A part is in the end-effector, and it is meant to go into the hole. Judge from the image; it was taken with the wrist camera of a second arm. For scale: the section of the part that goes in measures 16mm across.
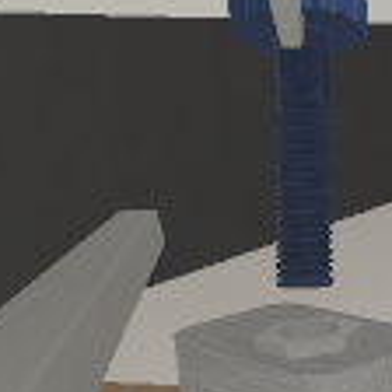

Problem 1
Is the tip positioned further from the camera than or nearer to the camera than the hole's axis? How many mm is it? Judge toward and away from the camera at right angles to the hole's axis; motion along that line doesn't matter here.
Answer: Hard to tell from this view: somewhere between 4.0 mm nearer and 11.0 mm further. I'd look again from closer, or from another side.
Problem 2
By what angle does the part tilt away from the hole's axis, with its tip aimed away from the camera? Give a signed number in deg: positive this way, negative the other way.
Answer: -20
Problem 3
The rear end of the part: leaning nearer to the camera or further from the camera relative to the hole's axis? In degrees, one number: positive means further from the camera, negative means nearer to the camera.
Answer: +20
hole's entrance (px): [309, 330]
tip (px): [305, 285]
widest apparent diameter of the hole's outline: 63 px
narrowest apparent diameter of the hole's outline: 17 px
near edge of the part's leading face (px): [305, 282]
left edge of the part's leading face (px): [277, 286]
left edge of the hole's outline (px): [277, 333]
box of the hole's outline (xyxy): [277, 321, 340, 339]
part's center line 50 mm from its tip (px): [301, 108]
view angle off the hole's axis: 74°
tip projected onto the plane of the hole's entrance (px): [308, 327]
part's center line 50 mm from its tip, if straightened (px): [288, 100]
